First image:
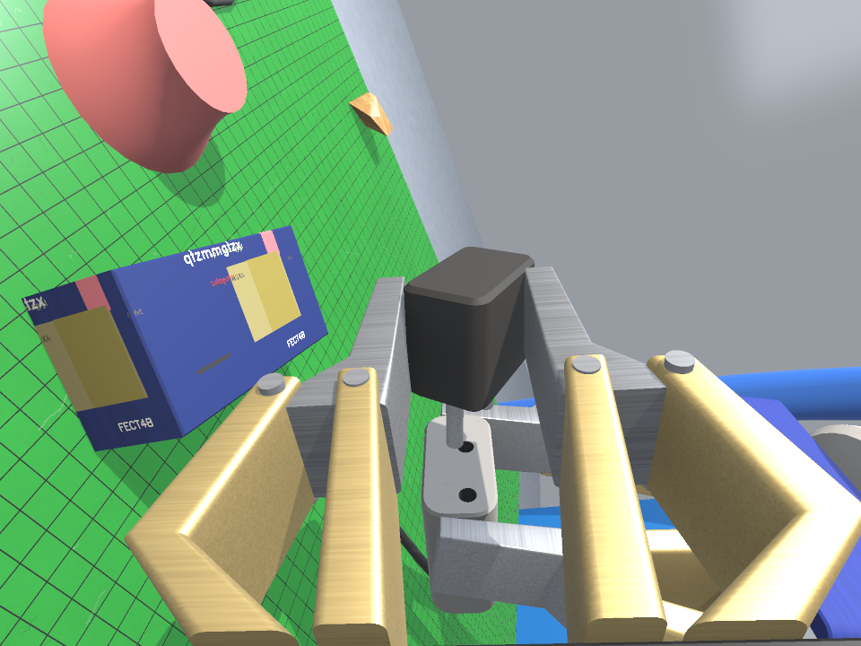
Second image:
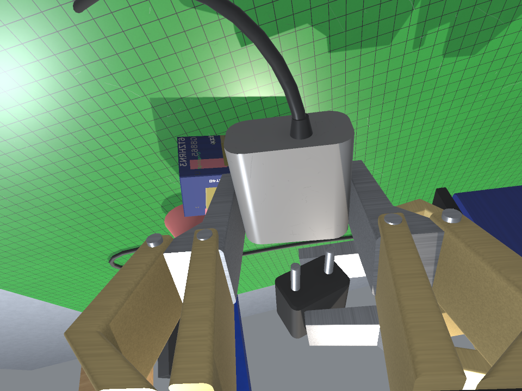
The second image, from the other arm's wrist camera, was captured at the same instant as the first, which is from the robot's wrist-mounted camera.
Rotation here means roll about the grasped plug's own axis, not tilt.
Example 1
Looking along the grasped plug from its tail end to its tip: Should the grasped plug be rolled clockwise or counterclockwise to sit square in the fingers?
Counterclockwise
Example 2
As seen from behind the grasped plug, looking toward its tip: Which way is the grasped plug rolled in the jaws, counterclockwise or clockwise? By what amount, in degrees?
Clockwise, 28 degrees
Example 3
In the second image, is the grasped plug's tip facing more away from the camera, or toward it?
Toward
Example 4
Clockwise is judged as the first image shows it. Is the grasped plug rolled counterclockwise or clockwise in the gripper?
Clockwise
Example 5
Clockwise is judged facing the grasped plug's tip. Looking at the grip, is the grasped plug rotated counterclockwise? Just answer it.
Yes
